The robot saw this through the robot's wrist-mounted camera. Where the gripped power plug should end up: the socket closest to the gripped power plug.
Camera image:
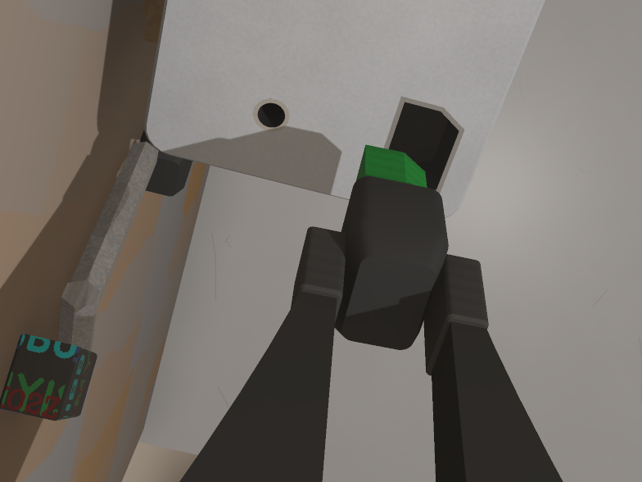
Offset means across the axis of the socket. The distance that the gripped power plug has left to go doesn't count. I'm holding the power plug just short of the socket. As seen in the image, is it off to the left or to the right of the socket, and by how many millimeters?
To the left, 7 mm
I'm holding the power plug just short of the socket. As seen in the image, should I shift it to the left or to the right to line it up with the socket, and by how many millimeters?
To the right, 7 mm
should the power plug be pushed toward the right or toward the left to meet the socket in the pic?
toward the right
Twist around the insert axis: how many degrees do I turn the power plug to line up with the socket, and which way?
3°, clockwise
